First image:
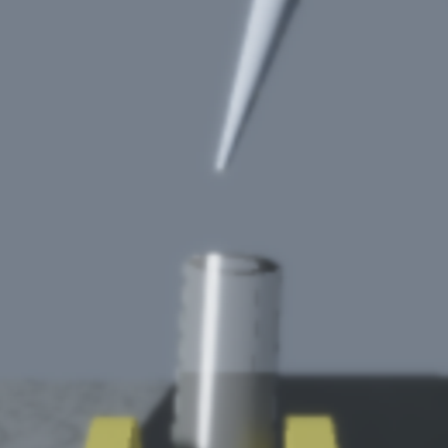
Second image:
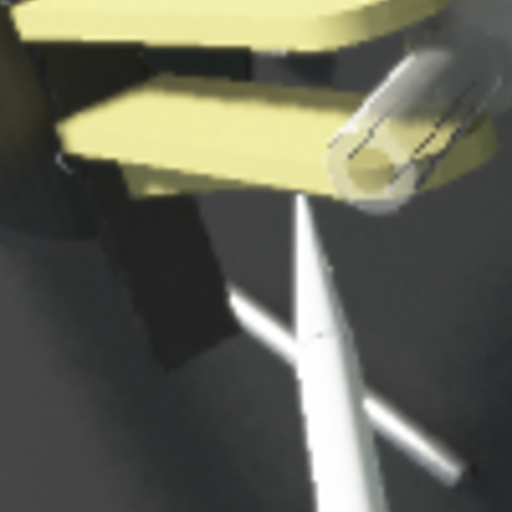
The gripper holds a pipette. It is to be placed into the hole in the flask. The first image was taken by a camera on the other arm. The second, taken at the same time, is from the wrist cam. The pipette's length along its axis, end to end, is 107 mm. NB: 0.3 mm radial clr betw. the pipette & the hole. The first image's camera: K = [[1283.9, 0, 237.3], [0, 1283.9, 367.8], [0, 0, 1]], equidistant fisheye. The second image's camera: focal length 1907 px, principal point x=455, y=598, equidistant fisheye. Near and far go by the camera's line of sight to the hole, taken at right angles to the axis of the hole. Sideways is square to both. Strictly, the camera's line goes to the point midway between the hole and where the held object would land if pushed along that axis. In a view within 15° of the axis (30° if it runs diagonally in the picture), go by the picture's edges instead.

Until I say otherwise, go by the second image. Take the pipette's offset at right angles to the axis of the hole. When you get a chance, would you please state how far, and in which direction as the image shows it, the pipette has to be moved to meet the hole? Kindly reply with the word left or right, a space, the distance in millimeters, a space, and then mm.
right 4 mm
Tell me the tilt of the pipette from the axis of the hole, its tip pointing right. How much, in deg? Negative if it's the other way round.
-22.2
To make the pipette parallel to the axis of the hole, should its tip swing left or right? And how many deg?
Right, 22.2°
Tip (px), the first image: x=220, y=171
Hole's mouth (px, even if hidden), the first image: x=233, y=264
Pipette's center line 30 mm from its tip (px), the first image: x=270, y=19
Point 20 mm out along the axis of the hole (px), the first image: x=242, y=113
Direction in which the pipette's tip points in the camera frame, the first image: [-0.22, 0.80, -0.56]
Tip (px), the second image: x=301, y=198
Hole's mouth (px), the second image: x=371, y=171
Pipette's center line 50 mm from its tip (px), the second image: x=343, y=449
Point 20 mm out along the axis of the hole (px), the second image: x=308, y=246
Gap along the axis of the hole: 0.011 m
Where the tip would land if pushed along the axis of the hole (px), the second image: x=334, y=160
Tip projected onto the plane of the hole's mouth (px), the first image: x=215, y=254
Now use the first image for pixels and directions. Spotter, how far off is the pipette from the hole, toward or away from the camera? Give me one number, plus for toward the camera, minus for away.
+4 mm
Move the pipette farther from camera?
Yes
